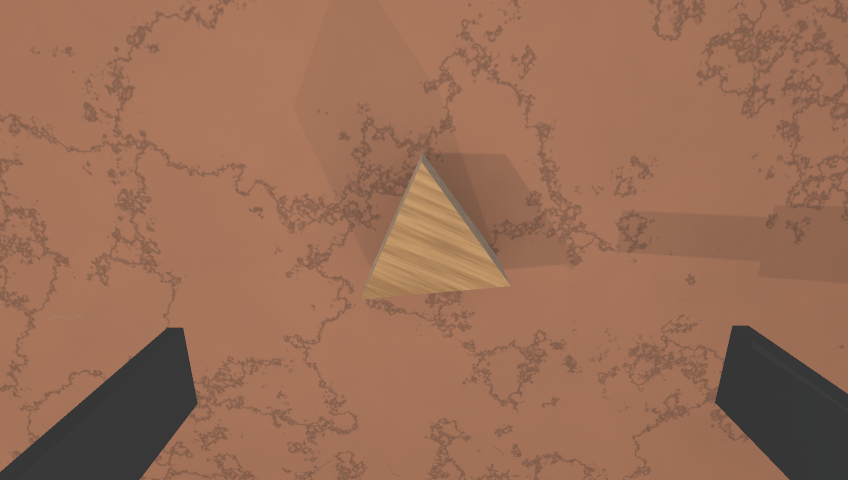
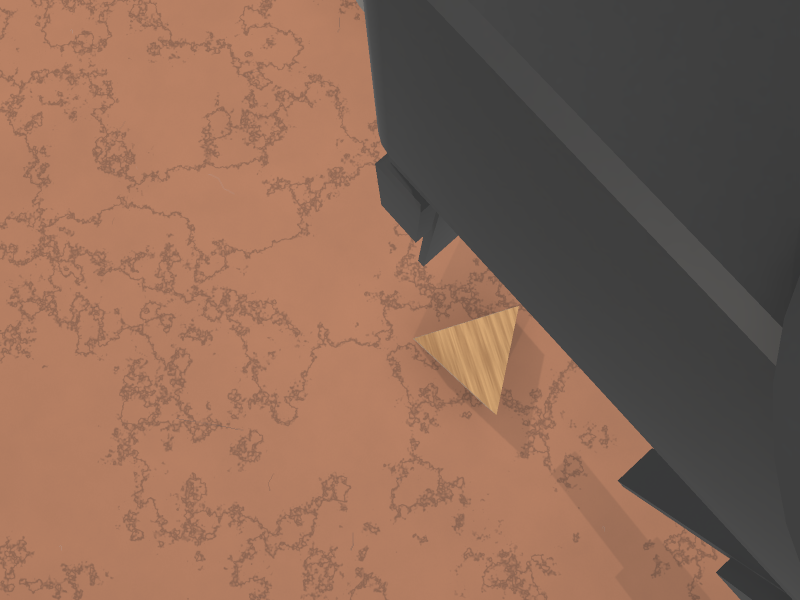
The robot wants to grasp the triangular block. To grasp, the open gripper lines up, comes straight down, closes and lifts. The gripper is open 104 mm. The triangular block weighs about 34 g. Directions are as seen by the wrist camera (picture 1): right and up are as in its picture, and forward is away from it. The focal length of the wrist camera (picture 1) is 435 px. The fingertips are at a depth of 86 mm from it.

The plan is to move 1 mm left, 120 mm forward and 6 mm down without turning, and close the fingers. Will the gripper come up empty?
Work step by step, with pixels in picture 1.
Open fingertips: [325, 305] and [545, 304]
Their height above the table: 10 mm
Way in: clear.
Between the pads: nothing. They close 6 mm to the side of it.
Answer: Yes.

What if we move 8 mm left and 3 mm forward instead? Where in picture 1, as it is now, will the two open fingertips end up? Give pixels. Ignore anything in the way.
[164, 359] and [672, 358]

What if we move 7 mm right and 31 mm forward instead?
[281, 331] and [669, 330]

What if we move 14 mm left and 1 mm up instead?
[120, 359] and [647, 357]

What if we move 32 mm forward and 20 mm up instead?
[254, 255] and [640, 253]

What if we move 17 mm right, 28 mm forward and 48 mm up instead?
[313, 152] and [713, 149]

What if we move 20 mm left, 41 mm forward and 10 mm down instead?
[198, 357] and [554, 356]

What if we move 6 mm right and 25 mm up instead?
[222, 236] and [750, 233]
